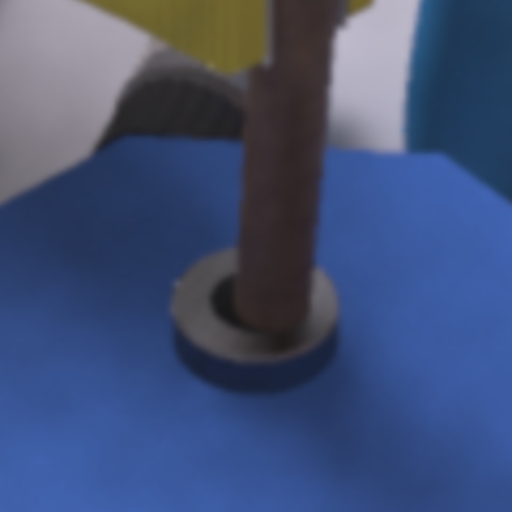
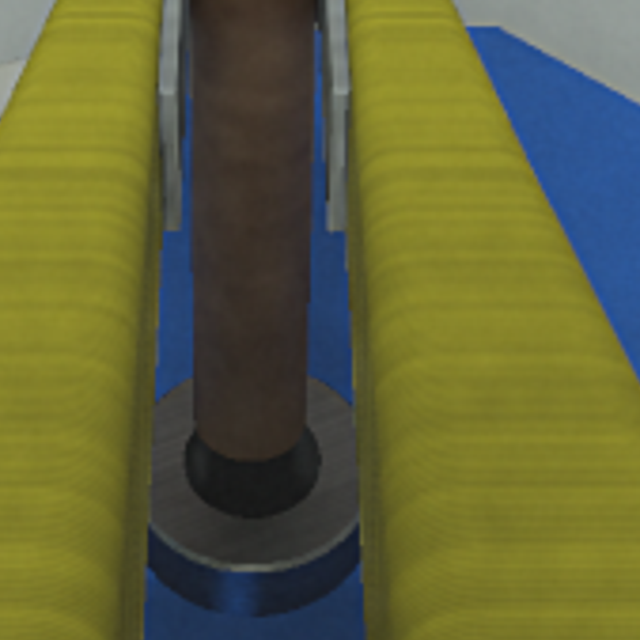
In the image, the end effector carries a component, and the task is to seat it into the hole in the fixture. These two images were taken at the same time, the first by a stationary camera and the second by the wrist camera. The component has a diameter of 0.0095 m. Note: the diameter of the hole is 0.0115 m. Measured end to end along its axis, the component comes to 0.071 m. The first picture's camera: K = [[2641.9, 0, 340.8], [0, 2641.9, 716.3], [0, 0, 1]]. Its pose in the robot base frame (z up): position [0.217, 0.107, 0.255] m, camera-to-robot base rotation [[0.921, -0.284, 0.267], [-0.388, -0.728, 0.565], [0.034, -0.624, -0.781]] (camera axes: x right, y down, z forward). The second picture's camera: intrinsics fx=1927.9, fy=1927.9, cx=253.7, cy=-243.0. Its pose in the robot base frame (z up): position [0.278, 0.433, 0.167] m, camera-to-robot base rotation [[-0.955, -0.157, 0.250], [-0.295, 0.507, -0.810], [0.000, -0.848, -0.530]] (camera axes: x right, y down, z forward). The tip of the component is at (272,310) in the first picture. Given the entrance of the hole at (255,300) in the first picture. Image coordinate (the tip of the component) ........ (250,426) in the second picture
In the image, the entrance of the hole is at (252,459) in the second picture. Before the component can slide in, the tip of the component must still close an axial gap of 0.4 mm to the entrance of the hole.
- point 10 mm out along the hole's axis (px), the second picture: (252,377)
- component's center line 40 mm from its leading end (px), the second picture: (253,41)
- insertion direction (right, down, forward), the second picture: [0.00, 0.85, 0.53]
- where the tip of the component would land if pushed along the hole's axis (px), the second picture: (250,429)
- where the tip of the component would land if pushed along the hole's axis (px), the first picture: (272,312)
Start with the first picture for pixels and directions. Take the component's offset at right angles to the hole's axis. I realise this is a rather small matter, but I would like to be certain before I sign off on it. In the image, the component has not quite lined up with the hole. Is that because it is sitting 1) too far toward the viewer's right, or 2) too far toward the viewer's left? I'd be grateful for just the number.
1
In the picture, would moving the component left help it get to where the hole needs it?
Yes
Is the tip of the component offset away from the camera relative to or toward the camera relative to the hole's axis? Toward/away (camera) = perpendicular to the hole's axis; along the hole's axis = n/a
toward
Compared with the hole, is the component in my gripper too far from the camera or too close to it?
It's too close to the camera.
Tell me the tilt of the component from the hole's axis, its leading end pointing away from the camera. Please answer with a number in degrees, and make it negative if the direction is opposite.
3
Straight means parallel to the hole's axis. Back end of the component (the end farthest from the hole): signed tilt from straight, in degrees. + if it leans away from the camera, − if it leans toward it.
-3°
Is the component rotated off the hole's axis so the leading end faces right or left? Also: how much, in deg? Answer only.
left, 2°
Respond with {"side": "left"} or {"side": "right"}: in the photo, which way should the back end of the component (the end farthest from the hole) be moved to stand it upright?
{"side": "left"}
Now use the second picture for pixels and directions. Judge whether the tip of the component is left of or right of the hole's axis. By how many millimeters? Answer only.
left, 0.2 mm
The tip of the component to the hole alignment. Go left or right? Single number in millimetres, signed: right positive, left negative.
0.2
